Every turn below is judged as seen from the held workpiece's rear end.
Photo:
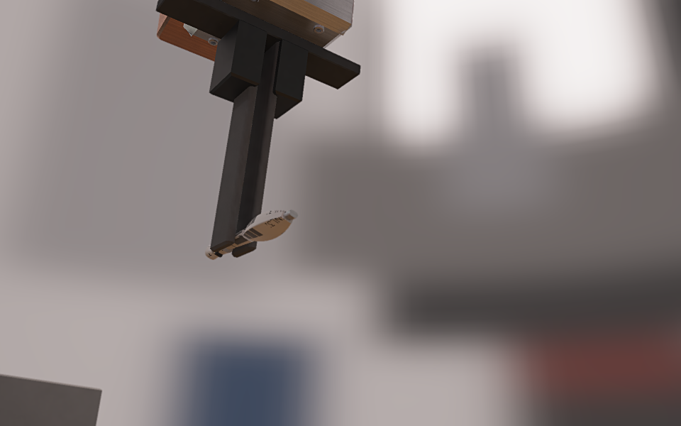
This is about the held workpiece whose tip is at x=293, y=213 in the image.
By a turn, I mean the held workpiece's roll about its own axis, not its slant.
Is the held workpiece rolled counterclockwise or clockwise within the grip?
counterclockwise
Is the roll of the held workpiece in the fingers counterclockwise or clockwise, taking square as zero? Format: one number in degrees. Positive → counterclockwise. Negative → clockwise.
17.0
